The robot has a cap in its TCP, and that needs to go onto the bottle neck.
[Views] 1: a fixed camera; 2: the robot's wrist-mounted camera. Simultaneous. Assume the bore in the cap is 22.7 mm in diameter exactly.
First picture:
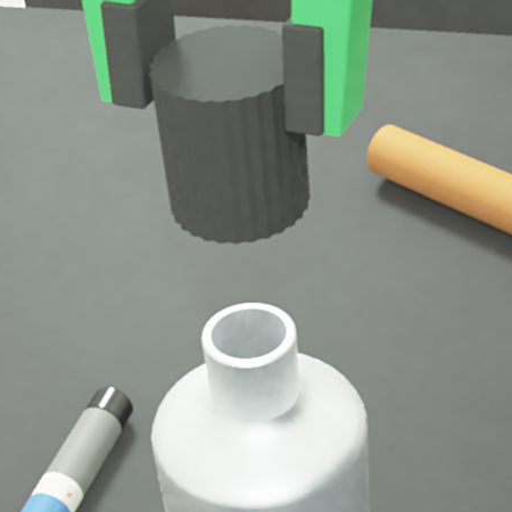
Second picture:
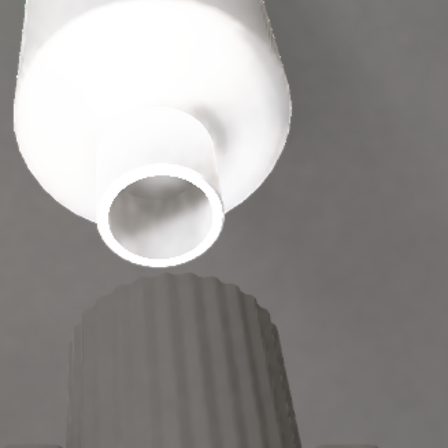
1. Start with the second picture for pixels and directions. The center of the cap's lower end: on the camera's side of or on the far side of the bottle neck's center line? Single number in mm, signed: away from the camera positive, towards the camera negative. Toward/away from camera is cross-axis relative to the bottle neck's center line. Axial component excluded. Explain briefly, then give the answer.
The second picture: leading end at (174, 354), bottle neck at (160, 218)
The first picture: leading end at (240, 201), bottle neck at (248, 333)
Let g be the gap along the axis, d the offset away from the second picture's camera, and s the offset to the right in the second picture
s ≈ 0.3 mm
In the second picture it looks 18.3 mm out along the axis: 0.61 g + 0.79 d = 18.3
In the first picture it looks 27.1 mm out along the axis: 0.75 g - 0.62 d - 0.24 s = 27.1
Solving: g = 33.8 mm, d = -2.9 mm
Answer: -2.9
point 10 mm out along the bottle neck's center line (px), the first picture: (244, 298)
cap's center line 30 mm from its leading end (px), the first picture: (226, 71)
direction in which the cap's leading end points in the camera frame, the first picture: [0.08, 0.74, 0.67]
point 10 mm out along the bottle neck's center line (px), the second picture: (164, 257)
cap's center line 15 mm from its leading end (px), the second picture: (181, 441)
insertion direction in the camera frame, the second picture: [0.00, -0.51, 0.86]
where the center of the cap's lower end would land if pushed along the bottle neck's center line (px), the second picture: (161, 203)
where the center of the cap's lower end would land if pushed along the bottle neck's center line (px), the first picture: (253, 324)
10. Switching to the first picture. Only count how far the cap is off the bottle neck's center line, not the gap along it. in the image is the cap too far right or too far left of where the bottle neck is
too far right
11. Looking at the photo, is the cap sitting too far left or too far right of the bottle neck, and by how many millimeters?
Too far right, 1.3 mm
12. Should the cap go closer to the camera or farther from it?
Closer
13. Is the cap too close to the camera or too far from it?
Too far
